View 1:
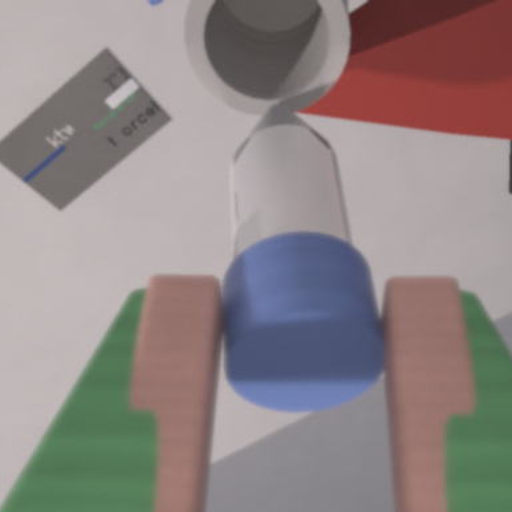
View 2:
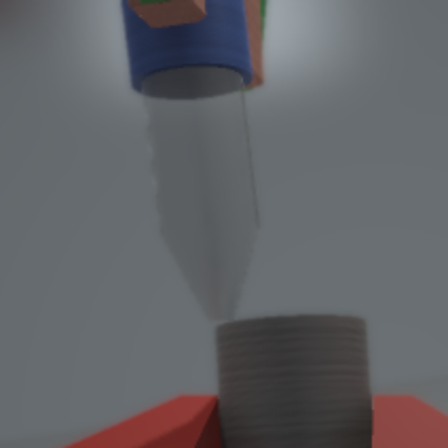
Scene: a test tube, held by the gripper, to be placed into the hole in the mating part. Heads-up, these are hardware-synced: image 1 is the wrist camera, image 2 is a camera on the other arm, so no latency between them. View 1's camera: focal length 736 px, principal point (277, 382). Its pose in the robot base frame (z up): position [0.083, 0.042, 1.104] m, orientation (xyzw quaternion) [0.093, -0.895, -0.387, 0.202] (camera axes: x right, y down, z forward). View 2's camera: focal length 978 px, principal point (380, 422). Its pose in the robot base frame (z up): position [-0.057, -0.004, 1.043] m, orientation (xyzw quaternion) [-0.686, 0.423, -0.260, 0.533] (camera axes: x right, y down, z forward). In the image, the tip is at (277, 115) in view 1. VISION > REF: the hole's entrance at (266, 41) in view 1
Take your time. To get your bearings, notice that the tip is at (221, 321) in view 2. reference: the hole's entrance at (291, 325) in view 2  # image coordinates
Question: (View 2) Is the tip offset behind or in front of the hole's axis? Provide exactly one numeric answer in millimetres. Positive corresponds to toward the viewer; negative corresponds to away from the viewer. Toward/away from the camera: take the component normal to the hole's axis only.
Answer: -1.7
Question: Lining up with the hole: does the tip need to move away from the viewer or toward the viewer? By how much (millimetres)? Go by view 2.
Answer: Toward, 1.7 mm
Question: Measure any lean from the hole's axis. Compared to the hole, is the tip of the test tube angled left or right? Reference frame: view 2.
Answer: Right.
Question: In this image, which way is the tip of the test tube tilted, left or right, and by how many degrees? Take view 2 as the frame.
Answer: Right, 3.5 degrees
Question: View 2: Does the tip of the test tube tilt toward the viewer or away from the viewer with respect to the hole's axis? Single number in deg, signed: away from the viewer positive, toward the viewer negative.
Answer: 4.5
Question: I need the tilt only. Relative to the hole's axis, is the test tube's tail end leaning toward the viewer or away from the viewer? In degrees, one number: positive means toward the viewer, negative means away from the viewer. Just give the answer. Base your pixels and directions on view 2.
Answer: 4.5
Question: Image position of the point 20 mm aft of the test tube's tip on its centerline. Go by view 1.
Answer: (289, 216)
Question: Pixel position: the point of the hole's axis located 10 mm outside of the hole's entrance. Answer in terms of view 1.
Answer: (263, 85)
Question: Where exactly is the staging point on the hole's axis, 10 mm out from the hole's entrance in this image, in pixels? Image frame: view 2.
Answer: (286, 250)
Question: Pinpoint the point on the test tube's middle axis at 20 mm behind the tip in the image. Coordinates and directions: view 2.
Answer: (203, 169)
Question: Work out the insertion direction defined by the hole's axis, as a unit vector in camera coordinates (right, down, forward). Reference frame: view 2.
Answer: [0.06, 1.00, -0.02]
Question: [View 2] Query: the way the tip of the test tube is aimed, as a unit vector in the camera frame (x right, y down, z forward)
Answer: [0.11, 0.99, 0.06]
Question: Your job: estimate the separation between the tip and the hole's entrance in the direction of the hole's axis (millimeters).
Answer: 1.1 mm
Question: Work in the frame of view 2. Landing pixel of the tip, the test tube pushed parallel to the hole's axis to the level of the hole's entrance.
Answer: (222, 330)
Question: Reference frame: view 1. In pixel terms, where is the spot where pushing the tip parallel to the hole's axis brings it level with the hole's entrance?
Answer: (278, 110)
